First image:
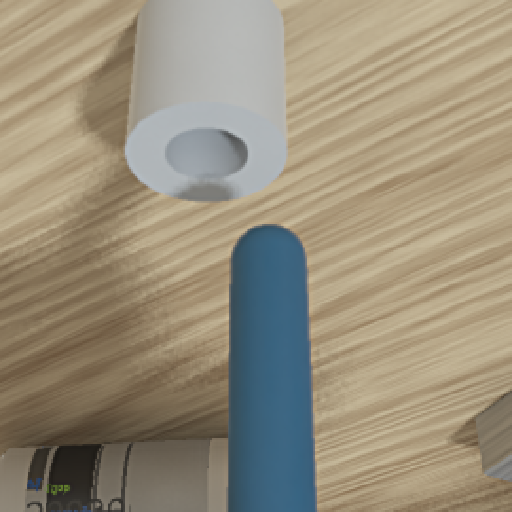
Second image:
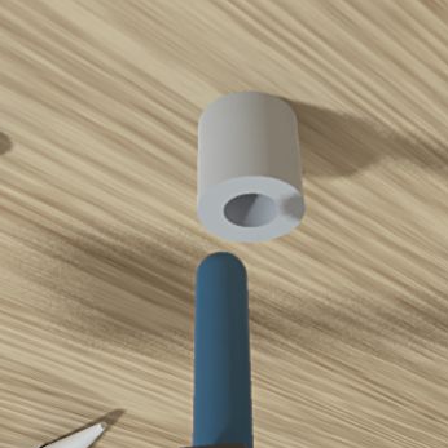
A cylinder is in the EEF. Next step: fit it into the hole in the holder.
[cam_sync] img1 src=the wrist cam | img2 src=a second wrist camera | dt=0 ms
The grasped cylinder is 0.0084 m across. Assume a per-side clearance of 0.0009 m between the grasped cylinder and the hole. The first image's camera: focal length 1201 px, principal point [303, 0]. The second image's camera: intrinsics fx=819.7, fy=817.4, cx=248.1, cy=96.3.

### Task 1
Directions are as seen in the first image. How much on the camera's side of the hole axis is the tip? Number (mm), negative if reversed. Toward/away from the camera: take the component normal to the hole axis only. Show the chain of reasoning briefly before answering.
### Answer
The first image: tip at [268, 230], hole at [206, 154]
The second image: tip at [221, 256], hole at [251, 210]
Let g be the gap along the axis, d the offset away from the first image's camera, and s the offset to the right in the first image
s ≈ 7.3 mm
In the first image it looks 8.2 mm out along the axis: 0.79 g + 0.62 d - 0.02 s = 8.2
In the second image it looks -5.2 mm across the axis (right is positive): 1.0 d - 0.08 s = -5.2
Solving: g = 14.2 mm, d = -4.6 mm
So: 4.6

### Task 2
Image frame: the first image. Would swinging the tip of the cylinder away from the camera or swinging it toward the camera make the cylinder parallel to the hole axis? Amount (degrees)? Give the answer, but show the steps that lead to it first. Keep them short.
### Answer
If it were straight, the cylinder would be seen about 56° from end-on
It's seen about 56° from end-on
Its rear end leans 56 - 56 = 0°
So: 0°
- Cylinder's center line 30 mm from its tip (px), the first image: [271, 500]
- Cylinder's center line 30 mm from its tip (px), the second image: [223, 439]
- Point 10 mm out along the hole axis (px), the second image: [253, 257]
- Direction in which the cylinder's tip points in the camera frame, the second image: [-0.03, -0.70, 0.71]
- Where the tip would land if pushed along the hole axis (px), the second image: [220, 188]
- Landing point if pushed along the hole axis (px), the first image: [267, 130]
